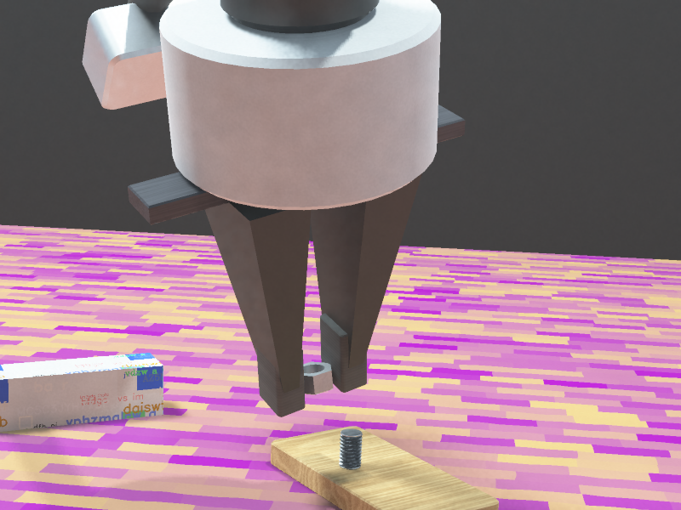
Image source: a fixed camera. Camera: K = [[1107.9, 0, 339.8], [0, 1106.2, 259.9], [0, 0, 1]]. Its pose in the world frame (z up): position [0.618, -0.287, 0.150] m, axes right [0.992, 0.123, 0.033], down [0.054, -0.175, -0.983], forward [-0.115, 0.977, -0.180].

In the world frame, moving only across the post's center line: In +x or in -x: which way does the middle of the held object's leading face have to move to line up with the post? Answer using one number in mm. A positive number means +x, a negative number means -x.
12.5
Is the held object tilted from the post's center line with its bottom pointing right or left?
right
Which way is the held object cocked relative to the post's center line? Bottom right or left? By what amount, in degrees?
right, 7.3°
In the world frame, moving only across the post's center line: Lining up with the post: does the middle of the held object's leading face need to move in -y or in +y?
+y
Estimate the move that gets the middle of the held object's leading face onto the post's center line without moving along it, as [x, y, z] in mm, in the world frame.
[12.5, 7.4, 0.0]
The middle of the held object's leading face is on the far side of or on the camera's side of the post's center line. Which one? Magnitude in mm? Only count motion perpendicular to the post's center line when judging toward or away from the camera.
camera's side, 5.9 mm
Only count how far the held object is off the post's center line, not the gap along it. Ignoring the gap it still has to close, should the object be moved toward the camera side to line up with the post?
No
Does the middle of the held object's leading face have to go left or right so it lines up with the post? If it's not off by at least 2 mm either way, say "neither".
right
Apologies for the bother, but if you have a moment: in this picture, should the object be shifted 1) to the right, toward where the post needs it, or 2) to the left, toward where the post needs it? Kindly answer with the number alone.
1
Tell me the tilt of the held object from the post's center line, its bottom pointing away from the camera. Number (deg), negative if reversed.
4.0
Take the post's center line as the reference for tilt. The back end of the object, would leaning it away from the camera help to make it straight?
Yes
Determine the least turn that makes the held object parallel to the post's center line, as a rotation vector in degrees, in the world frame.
[-5, 7, 0]
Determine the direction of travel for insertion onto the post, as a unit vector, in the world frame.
[0.00, 0.00, -1.00]
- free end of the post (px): (351, 432)
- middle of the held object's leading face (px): (314, 387)
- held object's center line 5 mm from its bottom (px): (312, 373)
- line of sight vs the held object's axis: 69.3°
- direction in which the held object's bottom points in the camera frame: [0.10, 0.96, 0.25]
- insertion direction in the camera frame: [-0.03, 0.98, 0.18]
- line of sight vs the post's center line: 70.8°
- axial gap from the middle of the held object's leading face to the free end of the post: 17.5 mm
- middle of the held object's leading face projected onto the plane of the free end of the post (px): (312, 436)
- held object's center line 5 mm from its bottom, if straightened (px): (314, 373)
